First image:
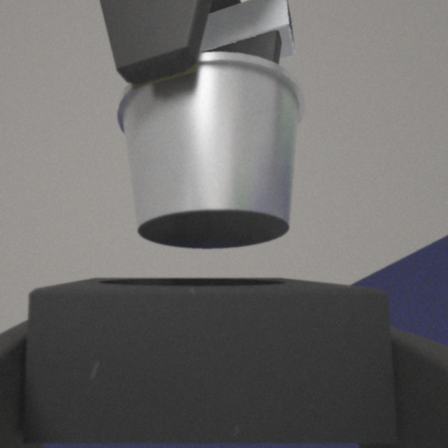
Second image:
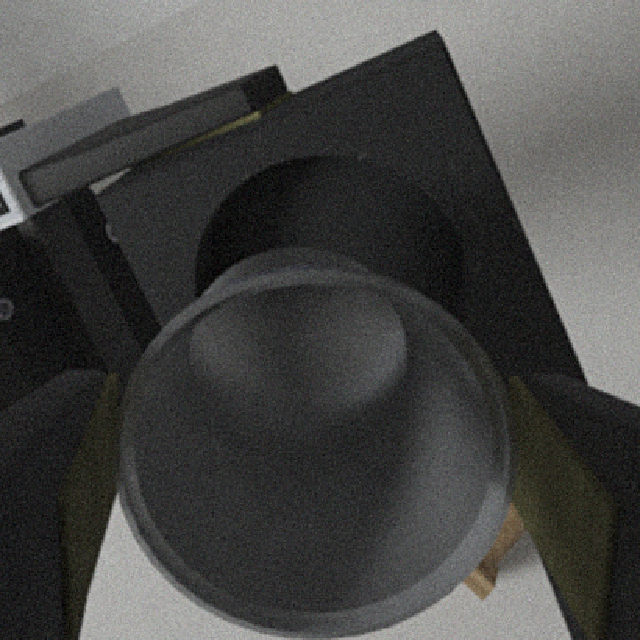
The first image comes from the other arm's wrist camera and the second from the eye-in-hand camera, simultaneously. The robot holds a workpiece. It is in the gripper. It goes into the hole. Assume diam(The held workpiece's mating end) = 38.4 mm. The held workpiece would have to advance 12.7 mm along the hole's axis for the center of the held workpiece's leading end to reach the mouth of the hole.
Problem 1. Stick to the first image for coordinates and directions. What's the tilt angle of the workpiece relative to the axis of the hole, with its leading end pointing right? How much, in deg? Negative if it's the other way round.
0

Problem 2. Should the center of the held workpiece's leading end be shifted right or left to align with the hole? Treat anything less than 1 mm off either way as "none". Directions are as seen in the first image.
left

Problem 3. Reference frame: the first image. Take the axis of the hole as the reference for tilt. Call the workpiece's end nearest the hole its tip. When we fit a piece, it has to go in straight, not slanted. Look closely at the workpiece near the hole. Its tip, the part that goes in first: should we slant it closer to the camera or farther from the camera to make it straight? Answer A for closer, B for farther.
B

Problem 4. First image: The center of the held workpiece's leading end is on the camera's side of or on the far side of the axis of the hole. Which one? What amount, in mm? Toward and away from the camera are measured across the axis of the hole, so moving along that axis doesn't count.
camera's side, 6.3 mm

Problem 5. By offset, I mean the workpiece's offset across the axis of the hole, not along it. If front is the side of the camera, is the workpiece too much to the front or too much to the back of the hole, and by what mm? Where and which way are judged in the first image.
Too much to the front, 6.3 mm.
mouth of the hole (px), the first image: [190, 281]
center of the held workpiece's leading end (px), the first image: [211, 232]
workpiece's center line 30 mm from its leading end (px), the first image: [209, 129]
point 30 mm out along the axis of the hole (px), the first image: [189, 173]
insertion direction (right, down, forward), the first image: [0.00, 0.99, -0.12]
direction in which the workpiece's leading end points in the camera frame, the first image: [-0.01, 0.96, -0.29]
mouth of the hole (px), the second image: [327, 288]
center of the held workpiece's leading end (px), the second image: [297, 356]
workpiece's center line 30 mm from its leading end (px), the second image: [310, 446]
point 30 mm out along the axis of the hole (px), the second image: [312, 365]
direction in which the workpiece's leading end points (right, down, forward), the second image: [0.04, -0.19, 0.98]
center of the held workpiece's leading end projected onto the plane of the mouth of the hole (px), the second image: [305, 325]
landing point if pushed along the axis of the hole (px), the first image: [212, 282]
